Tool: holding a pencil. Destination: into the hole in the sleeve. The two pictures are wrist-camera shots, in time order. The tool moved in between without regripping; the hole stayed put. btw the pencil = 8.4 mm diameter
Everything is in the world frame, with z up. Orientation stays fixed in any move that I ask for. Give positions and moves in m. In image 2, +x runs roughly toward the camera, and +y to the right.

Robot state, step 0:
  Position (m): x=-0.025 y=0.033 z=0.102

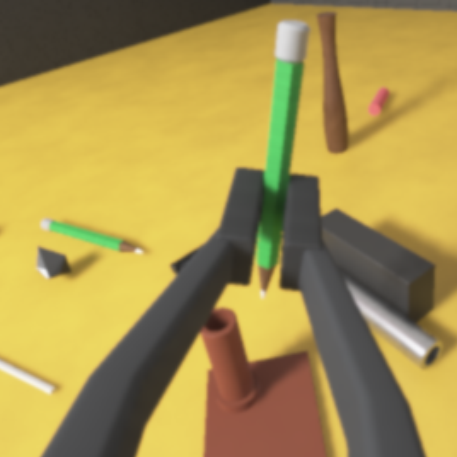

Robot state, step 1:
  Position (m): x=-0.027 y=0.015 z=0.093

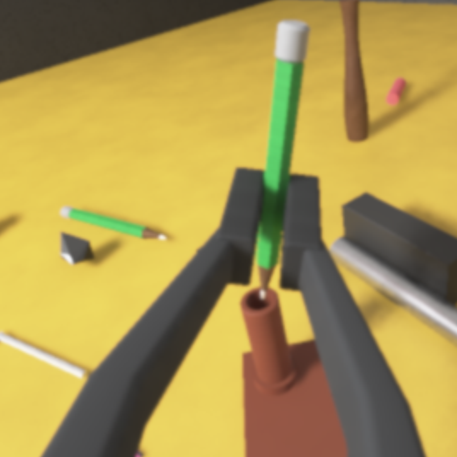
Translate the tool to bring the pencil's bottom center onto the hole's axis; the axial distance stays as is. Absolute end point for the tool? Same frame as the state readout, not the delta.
x=-0.031 y=0.013 z=0.093
